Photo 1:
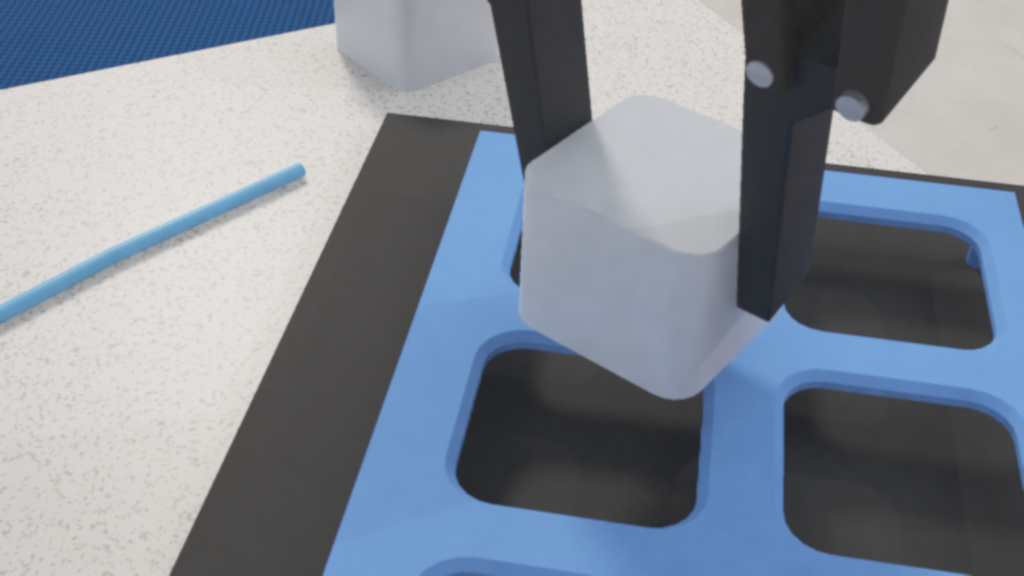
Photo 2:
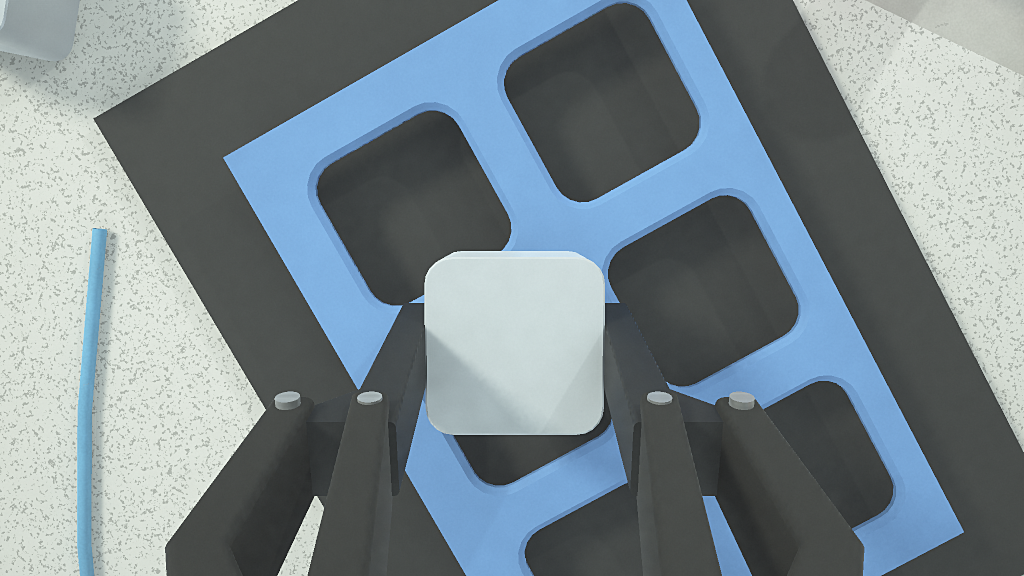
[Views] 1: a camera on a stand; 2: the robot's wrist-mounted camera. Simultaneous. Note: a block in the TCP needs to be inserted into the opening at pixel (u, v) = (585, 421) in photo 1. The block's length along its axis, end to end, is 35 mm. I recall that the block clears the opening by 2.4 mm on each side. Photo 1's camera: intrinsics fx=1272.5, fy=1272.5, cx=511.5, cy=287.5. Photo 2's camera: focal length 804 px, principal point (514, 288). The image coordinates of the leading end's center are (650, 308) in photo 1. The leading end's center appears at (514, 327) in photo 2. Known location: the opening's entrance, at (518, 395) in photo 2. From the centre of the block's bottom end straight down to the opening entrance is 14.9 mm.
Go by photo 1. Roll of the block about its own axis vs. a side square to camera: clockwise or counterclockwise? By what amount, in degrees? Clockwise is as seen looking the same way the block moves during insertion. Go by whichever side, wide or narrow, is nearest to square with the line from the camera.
Clockwise, 29 deg
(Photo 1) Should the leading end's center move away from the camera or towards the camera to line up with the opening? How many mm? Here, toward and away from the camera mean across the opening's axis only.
Towards, 20.3 mm
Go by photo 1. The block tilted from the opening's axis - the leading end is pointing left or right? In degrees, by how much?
0 deg
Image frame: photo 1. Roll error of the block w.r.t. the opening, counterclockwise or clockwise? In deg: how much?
Clockwise, 29 deg
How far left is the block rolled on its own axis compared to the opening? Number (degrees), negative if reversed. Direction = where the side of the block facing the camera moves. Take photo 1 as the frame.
29
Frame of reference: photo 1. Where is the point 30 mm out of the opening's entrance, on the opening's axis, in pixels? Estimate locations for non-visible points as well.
(595, 309)
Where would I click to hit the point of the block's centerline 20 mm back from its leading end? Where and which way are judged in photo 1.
(660, 231)
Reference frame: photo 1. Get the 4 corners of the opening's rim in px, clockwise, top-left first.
(490, 331), (707, 359), (695, 528), (446, 491)
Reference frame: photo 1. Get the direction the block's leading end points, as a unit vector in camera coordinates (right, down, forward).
[-0.03, 0.78, 0.63]
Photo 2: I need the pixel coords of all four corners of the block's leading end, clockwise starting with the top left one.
(439, 252), (589, 252), (588, 400), (440, 400)
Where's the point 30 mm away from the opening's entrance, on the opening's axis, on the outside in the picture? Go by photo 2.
(518, 420)
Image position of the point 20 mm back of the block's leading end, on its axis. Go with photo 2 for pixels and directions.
(514, 337)
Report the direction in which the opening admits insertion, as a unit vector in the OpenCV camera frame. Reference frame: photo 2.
[0.00, -0.09, 1.00]
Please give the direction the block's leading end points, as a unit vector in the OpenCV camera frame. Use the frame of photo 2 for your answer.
[0.00, -0.09, 1.00]
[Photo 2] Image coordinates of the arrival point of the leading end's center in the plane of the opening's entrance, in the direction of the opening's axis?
(514, 320)
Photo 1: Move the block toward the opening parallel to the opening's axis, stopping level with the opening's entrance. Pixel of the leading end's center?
(643, 361)
